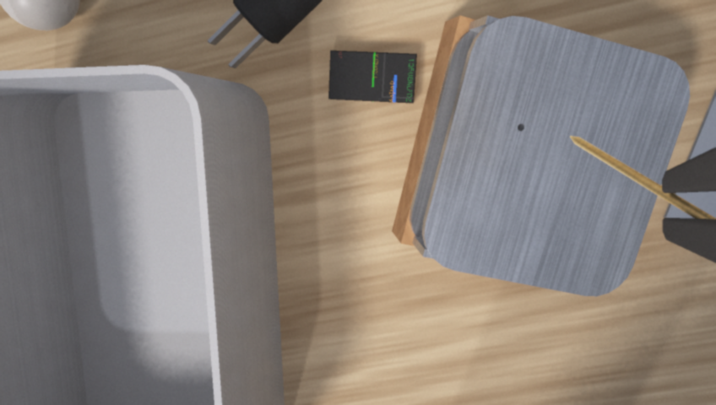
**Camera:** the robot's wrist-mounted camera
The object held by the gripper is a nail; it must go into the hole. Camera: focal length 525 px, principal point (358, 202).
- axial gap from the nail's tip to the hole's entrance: 38 mm
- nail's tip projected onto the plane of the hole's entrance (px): (515, 127)
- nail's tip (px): (570, 136)
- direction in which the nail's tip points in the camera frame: [-0.25, -0.47, 0.85]
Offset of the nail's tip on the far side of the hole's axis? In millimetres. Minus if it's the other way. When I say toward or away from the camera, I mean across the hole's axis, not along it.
-2
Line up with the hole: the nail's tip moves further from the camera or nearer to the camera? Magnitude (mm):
2 mm further
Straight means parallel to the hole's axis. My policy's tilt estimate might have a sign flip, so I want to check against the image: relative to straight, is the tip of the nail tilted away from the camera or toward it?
The tip is tilted toward the camera.
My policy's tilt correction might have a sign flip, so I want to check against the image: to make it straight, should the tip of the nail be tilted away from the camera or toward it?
The tip should be tilted away from the camera.
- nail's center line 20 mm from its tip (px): (616, 164)
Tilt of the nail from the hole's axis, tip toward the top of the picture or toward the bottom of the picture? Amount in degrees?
15° up
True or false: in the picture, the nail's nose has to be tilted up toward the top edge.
False
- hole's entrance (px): (520, 127)
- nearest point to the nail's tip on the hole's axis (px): (576, 136)
